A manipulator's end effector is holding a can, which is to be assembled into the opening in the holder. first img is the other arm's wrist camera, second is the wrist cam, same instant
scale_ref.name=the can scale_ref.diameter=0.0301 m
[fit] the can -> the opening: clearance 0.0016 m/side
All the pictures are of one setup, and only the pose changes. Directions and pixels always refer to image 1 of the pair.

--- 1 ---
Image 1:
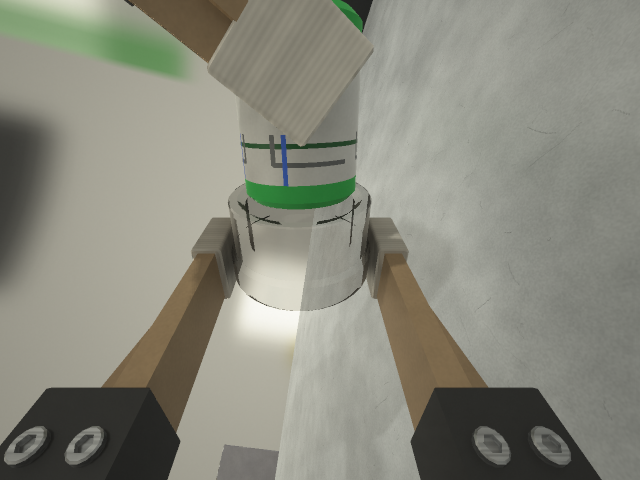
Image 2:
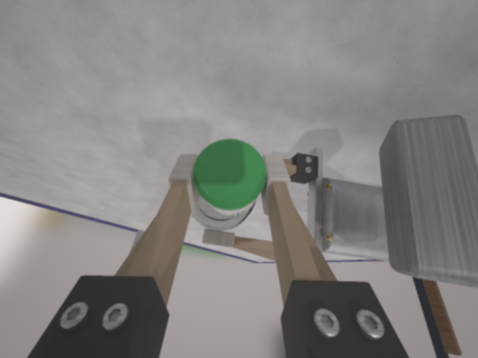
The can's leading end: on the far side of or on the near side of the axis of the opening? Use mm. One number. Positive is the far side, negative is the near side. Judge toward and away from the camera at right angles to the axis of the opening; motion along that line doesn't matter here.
-5.4
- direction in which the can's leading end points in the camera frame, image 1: [0.02, 0.92, 0.39]

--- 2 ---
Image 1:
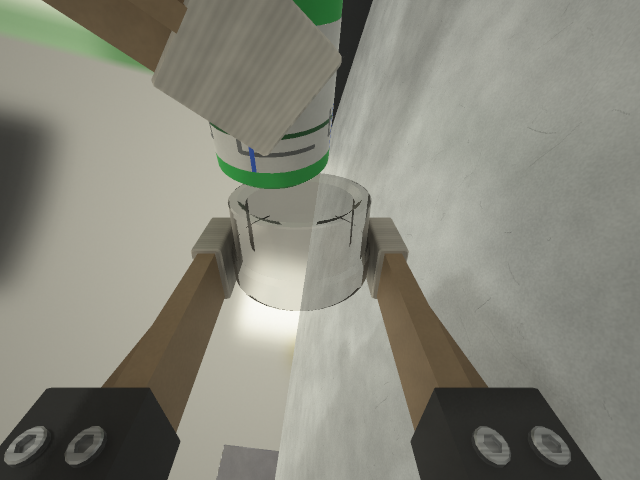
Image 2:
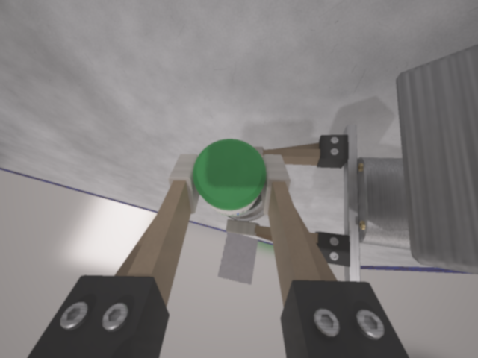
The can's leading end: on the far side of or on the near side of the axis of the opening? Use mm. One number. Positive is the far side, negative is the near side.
-0.5
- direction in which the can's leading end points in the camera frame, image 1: [-0.03, 0.68, 0.73]
